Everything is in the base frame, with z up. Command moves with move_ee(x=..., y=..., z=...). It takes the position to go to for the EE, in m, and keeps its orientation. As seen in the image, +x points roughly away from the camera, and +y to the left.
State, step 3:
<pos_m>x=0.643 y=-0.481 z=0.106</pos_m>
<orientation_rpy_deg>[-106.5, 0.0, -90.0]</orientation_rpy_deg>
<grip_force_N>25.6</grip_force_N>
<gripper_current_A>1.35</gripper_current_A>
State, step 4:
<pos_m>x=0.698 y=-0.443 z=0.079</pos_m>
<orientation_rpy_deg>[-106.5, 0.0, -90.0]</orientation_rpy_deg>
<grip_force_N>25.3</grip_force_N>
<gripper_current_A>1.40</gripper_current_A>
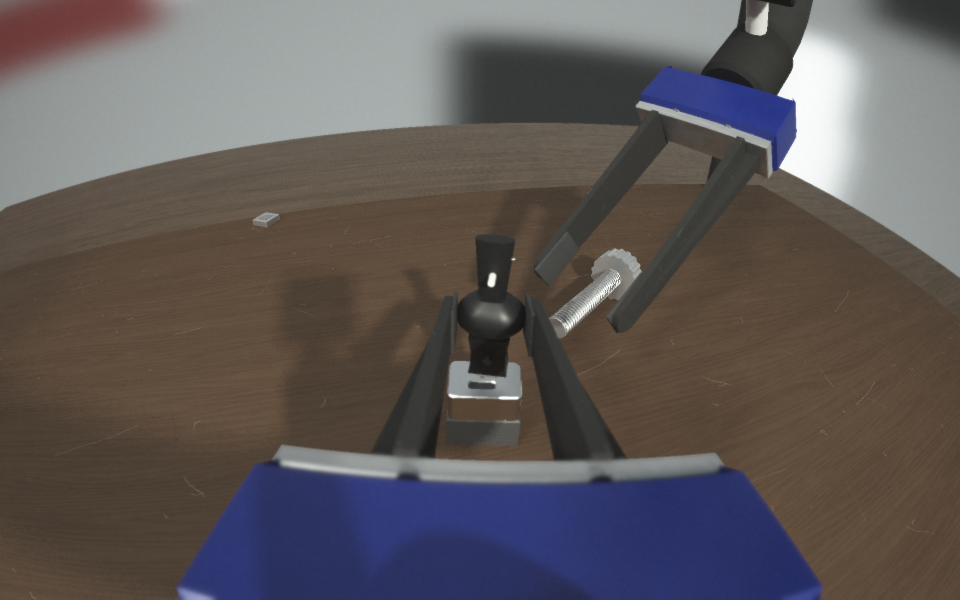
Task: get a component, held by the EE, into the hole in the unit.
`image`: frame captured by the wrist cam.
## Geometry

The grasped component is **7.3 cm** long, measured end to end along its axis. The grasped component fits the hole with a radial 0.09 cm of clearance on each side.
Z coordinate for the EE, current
0.079
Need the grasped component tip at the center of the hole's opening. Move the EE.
move_ee(x=0.698, y=-0.440, z=0.072)
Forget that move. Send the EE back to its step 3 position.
move_ee(x=0.643, y=-0.481, z=0.106)
